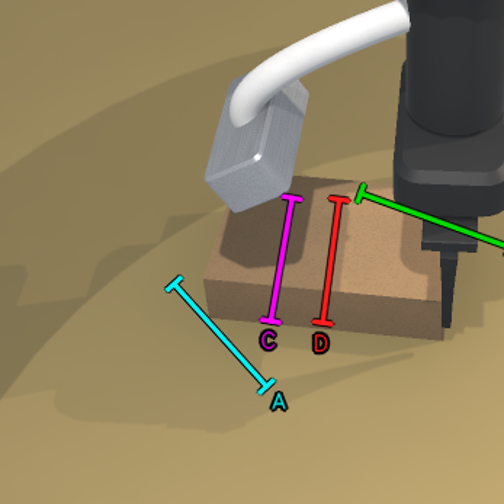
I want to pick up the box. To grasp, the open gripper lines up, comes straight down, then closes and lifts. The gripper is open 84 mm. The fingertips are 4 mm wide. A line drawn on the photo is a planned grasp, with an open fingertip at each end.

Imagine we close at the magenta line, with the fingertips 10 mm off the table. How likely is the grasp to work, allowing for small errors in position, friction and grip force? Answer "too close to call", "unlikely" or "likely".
likely
